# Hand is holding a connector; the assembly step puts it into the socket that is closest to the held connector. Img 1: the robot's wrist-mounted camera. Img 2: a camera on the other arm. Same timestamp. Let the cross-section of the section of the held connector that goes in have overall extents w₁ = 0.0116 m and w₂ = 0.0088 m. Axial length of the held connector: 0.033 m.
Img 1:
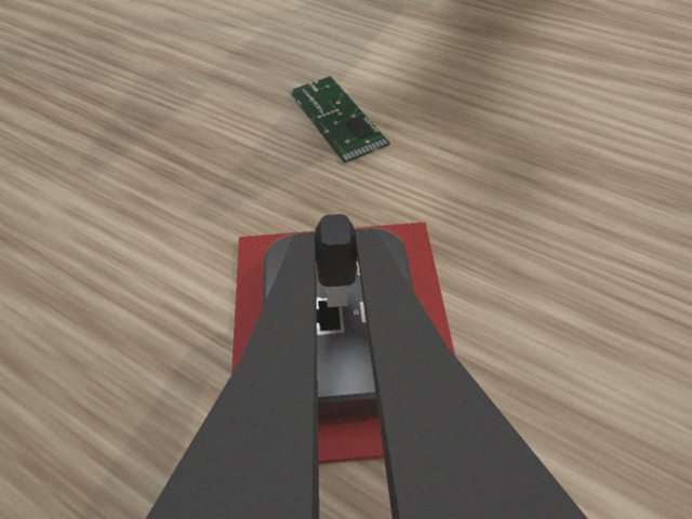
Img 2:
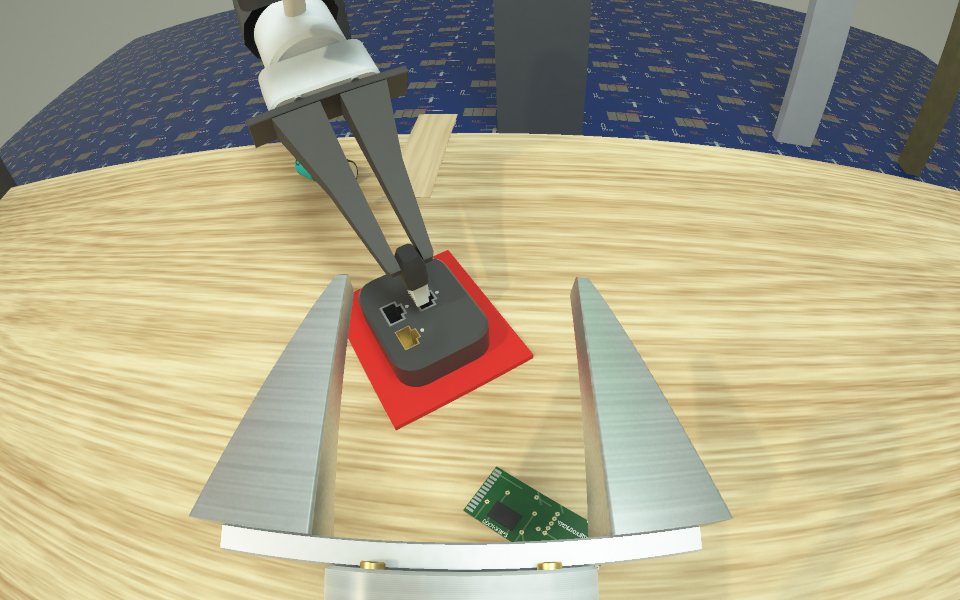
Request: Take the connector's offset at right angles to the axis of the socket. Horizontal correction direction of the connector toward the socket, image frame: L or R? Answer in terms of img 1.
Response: L
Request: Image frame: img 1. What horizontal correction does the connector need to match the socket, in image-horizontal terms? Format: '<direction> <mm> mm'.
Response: left 3.3 mm
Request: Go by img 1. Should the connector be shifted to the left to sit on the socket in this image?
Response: Yes
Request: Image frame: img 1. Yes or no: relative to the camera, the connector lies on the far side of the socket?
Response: Yes
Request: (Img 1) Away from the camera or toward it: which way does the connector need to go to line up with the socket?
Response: toward
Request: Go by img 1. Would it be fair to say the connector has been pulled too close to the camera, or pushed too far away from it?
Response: pushed
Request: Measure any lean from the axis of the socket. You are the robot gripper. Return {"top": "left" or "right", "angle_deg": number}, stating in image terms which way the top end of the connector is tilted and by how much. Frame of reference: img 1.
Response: {"top": "right", "angle_deg": 2}
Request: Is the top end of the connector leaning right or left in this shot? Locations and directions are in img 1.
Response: Right.
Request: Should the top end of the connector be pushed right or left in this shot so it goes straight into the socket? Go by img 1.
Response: Left.
